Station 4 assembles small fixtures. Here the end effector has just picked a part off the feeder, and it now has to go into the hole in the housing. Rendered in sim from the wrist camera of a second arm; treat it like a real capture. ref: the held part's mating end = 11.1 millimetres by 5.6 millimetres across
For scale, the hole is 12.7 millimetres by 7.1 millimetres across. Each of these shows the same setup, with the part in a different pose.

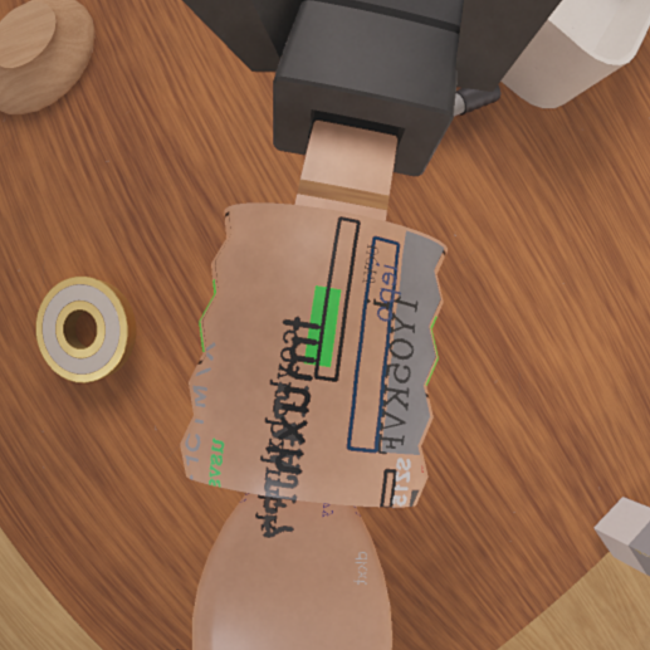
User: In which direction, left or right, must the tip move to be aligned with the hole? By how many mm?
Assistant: 0.0 mm
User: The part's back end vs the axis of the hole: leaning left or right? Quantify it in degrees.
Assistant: 0 degrees
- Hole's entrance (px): [354, 133]
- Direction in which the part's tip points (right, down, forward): [0.08, -0.95, 0.30]

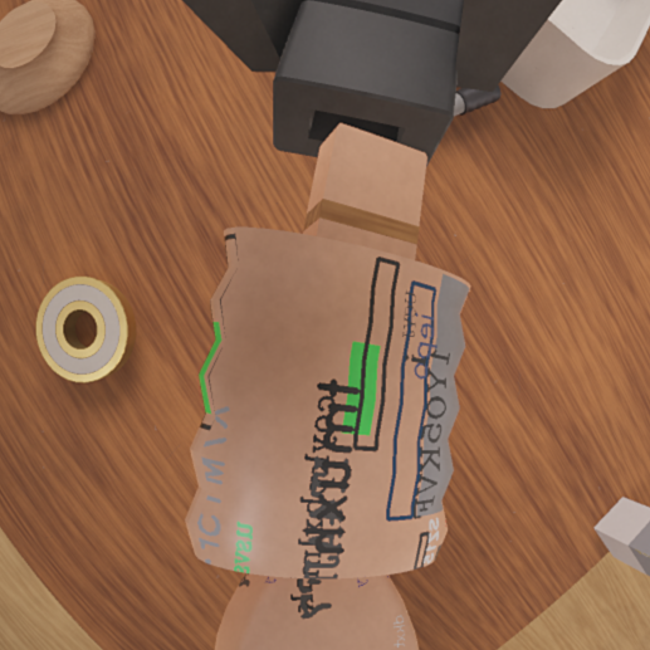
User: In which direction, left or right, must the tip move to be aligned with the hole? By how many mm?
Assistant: Left, 2.7 mm
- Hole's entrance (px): [354, 133]
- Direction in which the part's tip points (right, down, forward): [0.10, -0.97, 0.22]

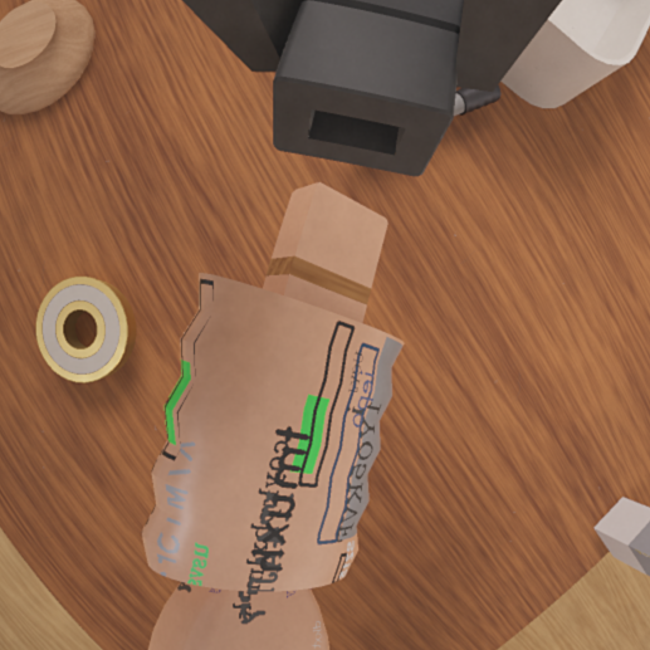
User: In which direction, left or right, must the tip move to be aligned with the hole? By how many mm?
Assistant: Left, 0.1 mm
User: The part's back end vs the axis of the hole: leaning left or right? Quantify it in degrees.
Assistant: Left, 6 degrees
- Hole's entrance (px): [354, 133]
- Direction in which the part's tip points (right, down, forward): [0.21, -0.95, 0.23]

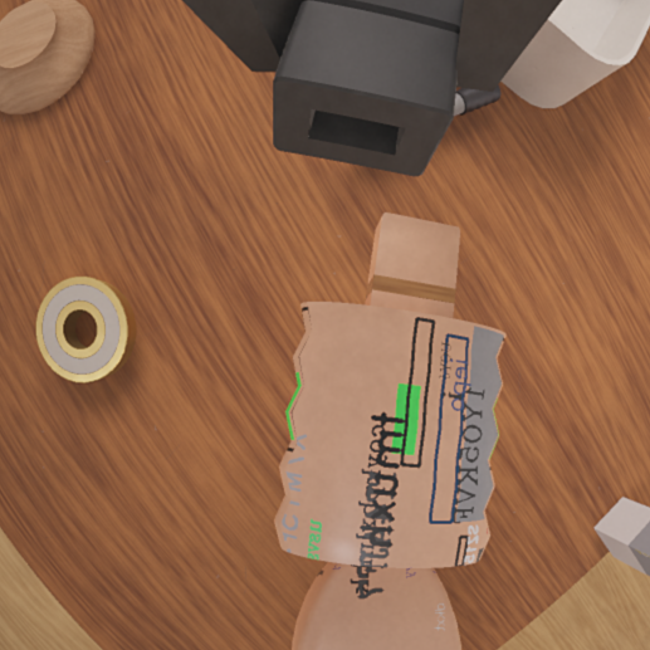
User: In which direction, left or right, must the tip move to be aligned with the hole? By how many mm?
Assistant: Left, 10.6 mm
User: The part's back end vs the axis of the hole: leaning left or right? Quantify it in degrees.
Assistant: 0 degrees
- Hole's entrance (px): [354, 133]
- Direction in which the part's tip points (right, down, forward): [0.09, -0.96, 0.28]

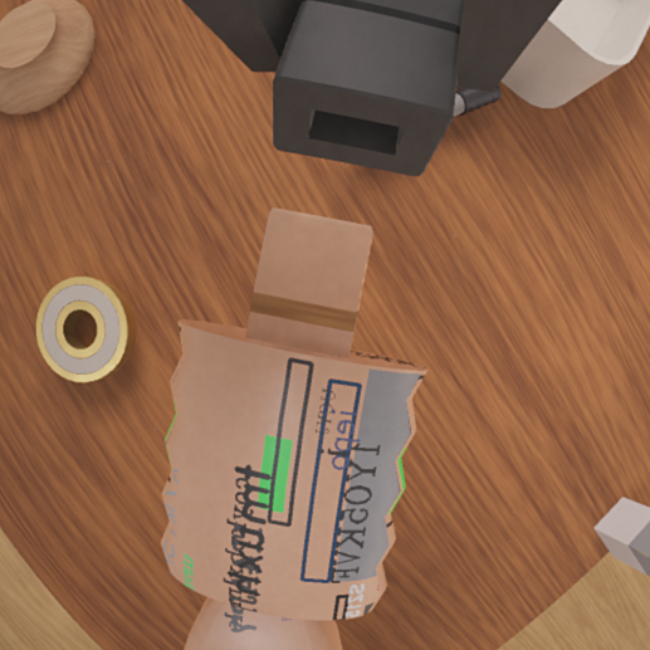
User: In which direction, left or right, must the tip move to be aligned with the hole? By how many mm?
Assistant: Right, 1.7 mm
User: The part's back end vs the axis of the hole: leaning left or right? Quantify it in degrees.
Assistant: Left, 2 degrees
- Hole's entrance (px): [354, 133]
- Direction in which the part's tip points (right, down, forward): [0.19, -0.98, 0.03]

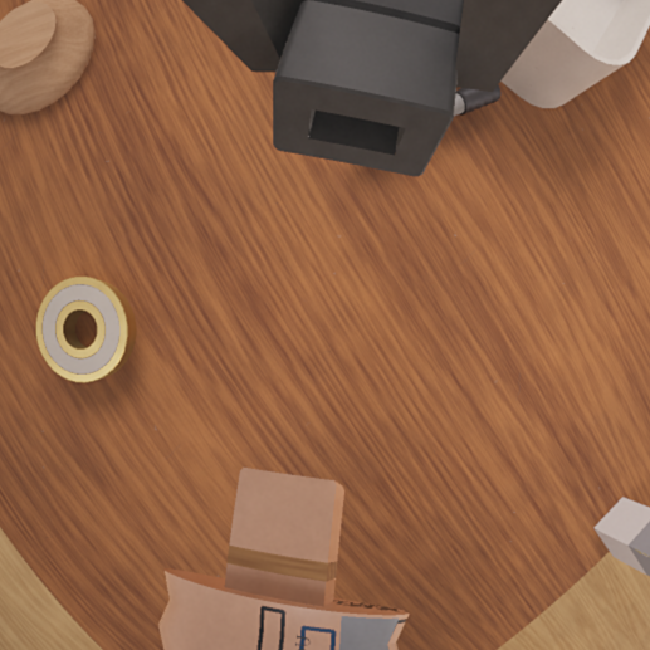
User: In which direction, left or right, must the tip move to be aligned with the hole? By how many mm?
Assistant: Right, 1.0 mm
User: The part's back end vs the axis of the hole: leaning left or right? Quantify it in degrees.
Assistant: Left, 2 degrees
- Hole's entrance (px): [354, 133]
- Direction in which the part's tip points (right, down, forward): [0.07, -0.87, 0.48]

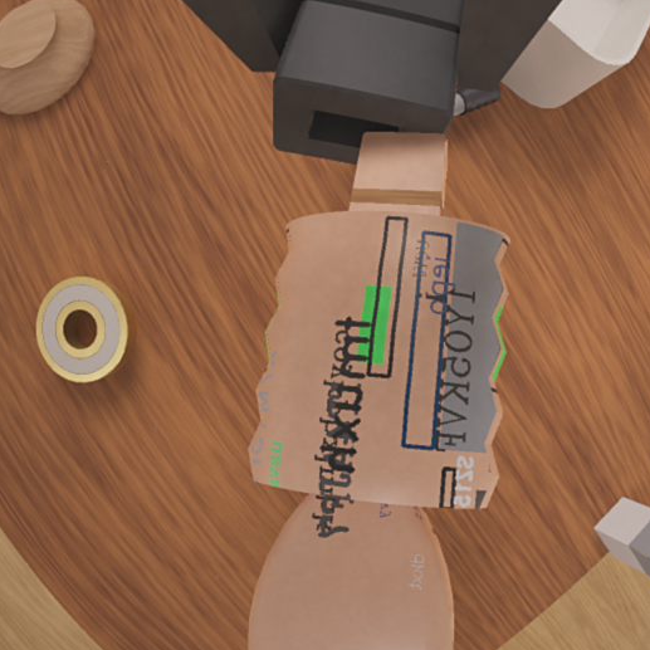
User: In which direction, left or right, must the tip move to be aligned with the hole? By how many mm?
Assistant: Left, 7.3 mm
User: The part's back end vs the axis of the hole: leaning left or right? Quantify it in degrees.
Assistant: 0 degrees
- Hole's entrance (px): [354, 133]
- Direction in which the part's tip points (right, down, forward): [0.08, -0.94, 0.33]
